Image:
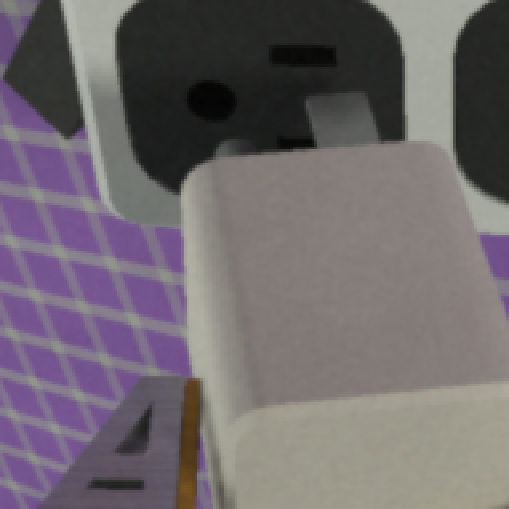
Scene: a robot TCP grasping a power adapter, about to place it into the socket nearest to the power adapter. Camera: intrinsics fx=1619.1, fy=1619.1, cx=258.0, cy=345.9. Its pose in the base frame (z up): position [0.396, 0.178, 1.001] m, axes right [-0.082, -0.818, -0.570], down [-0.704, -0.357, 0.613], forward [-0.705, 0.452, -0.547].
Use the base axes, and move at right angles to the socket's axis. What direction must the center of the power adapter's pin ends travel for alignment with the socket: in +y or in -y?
+y

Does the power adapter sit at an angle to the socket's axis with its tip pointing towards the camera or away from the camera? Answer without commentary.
away

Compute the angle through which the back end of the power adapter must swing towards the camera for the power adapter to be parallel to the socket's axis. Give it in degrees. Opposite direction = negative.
-3

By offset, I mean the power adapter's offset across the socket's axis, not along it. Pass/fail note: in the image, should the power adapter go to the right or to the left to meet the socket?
To the left

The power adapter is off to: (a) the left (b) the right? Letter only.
b

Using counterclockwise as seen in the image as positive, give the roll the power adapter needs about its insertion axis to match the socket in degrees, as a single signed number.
5

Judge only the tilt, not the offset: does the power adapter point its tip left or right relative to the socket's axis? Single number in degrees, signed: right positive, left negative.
-15

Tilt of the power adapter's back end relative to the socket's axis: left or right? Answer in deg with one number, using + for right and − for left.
15

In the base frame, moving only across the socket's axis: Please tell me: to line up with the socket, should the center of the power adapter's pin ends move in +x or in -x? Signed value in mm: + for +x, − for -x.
0.4

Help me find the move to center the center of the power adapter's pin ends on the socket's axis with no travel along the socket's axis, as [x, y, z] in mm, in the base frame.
[0.4, 3.5, 1.8]

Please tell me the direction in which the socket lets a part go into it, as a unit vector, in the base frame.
[0.00, 0.46, -0.89]

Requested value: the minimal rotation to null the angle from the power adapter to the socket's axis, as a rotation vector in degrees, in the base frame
[-15, 1, 0]

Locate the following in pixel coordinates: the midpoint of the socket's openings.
[261, 101]

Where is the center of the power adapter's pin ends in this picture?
[287, 147]

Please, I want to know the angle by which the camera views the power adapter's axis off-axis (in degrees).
39 deg

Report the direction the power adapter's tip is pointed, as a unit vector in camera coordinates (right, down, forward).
[-0.14, -0.70, 0.70]

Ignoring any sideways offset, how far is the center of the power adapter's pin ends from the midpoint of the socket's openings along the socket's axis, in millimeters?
7.9 mm

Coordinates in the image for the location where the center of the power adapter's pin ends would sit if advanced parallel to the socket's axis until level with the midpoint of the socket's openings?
[295, 104]
